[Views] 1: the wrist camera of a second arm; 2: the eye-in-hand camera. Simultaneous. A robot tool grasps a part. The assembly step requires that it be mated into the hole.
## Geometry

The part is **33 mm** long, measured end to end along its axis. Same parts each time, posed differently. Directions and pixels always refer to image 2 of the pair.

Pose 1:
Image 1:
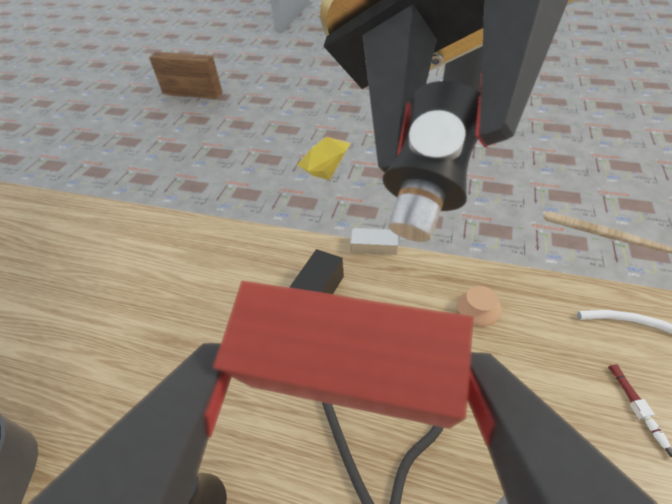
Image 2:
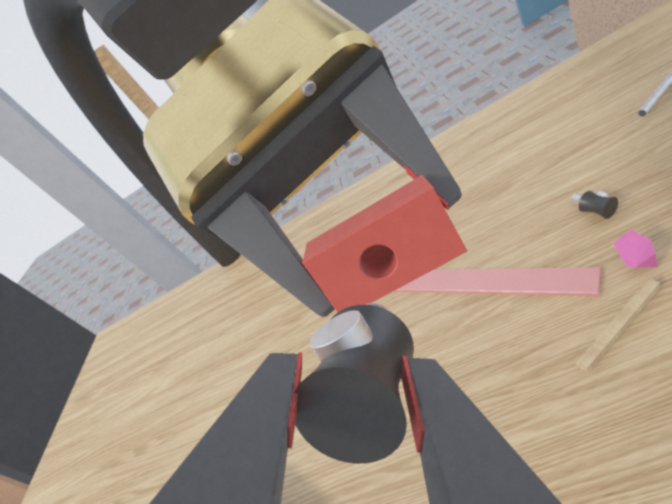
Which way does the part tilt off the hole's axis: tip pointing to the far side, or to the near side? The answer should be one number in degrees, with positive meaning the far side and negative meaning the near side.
+4
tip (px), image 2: (374, 321)
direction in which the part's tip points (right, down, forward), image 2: [0.22, -0.34, 0.92]

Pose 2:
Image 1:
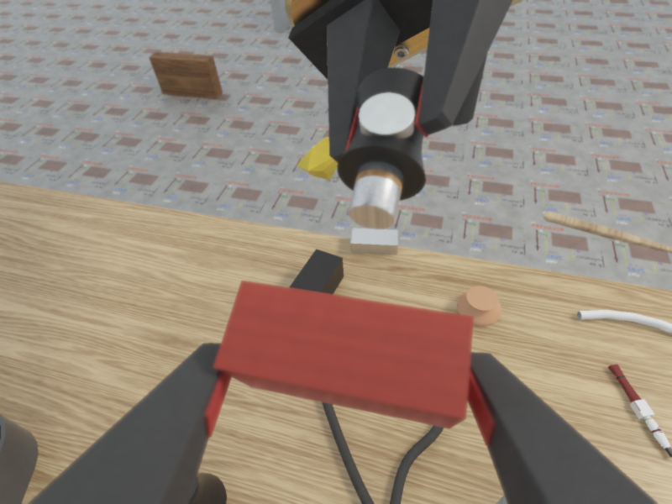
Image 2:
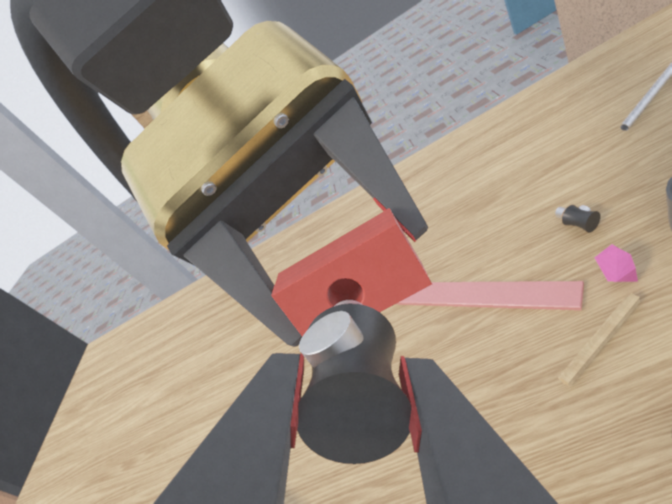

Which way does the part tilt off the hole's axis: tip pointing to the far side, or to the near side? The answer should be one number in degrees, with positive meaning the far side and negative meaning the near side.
-1
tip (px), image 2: (349, 317)
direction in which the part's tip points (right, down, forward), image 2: [0.01, -0.37, 0.93]

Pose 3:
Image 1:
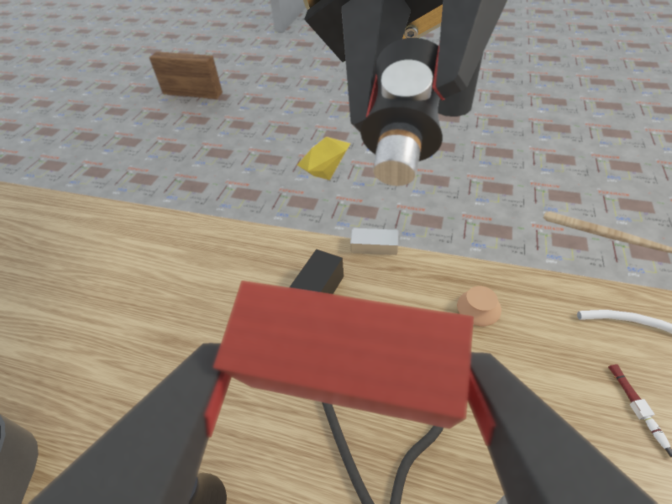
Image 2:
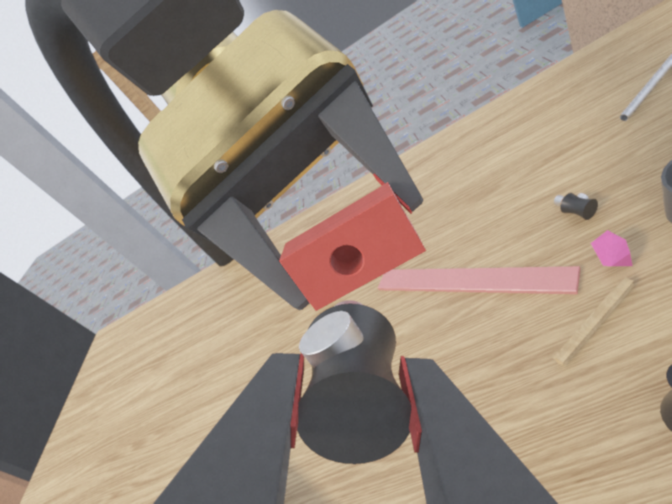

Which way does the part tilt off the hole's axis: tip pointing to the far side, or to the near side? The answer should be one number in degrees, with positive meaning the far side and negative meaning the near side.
0
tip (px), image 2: (349, 317)
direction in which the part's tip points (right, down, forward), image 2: [0.01, -0.37, 0.93]
